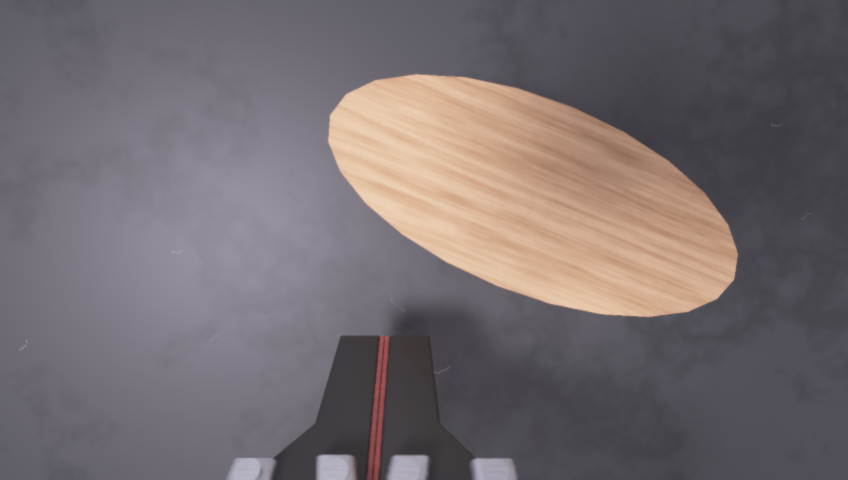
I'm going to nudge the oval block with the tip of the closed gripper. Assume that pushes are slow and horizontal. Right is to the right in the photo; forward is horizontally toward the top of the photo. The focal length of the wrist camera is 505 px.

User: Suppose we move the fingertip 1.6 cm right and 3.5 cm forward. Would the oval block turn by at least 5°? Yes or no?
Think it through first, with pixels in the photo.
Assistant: The push goes from (386, 348) to (457, 192).
In the photo, it goes mostly up.
The center of mass is at (518, 197).
The push's line passes left of the center of mass.
Pushing up, left of the center of mass, turns it clockwise.
Answer: Yes

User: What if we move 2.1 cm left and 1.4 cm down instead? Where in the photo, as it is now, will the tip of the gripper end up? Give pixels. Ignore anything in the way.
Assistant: (307, 332)

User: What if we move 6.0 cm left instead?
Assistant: (125, 348)
